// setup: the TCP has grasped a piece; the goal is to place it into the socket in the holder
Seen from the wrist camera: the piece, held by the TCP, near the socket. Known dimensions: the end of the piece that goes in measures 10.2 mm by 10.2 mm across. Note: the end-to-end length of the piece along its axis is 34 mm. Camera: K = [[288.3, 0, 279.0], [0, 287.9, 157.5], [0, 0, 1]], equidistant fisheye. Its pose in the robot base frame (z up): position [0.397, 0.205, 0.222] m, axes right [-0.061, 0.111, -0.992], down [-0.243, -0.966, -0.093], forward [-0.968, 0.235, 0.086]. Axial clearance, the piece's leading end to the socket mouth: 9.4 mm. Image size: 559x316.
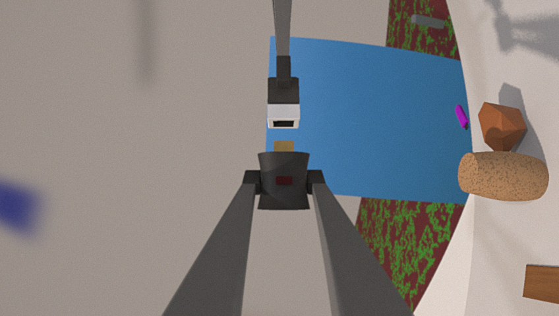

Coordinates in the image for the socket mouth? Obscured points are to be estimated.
(283, 123)

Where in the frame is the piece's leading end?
(283, 142)

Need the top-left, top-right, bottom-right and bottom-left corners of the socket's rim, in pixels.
(272, 120), (294, 120), (293, 126), (273, 127)

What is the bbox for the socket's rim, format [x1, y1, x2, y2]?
[272, 120, 294, 127]

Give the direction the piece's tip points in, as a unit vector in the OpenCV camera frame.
[0.00, -0.99, 0.13]

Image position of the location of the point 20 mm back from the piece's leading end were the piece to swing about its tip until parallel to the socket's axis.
(283, 180)

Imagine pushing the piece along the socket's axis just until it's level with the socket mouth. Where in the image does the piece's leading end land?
(283, 125)

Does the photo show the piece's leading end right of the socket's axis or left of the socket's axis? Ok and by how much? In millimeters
0.0 mm

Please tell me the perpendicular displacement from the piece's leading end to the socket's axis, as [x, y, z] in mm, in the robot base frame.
[2.1, -0.1, -0.1]

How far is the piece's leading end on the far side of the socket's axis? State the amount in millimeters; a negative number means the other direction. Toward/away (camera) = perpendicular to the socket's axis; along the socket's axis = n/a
2.1

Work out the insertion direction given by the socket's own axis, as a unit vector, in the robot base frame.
[0.05, 0.99, 0.11]

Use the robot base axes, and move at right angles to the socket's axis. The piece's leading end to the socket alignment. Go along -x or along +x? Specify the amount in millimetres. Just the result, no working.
2.1 mm +x

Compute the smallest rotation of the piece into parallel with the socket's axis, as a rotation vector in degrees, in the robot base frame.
[0, 0, 4]

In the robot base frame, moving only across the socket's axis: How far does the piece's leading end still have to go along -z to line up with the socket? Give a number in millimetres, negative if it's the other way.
0.1

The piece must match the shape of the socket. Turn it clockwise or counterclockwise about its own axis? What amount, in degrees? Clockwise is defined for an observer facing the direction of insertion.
0 degrees

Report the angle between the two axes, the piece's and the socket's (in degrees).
4

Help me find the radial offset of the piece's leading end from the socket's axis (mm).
2.1
